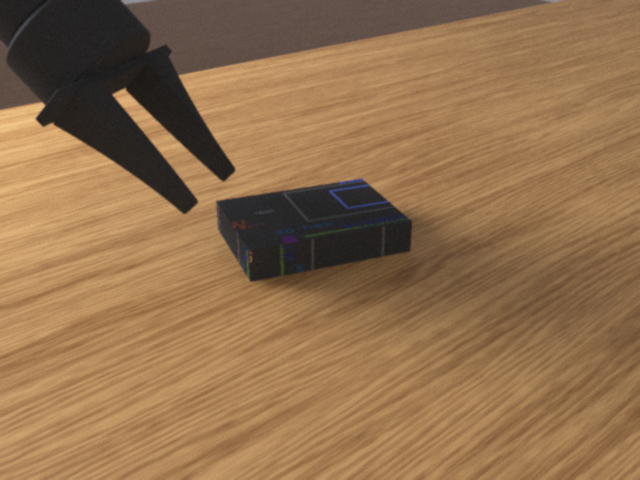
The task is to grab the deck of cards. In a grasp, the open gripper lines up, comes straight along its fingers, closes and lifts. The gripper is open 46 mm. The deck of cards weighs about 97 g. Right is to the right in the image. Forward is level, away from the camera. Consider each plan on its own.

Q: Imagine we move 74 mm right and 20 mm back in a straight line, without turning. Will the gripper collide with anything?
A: No

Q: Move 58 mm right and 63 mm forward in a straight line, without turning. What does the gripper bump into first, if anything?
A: Nothing

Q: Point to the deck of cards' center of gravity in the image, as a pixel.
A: [311, 225]
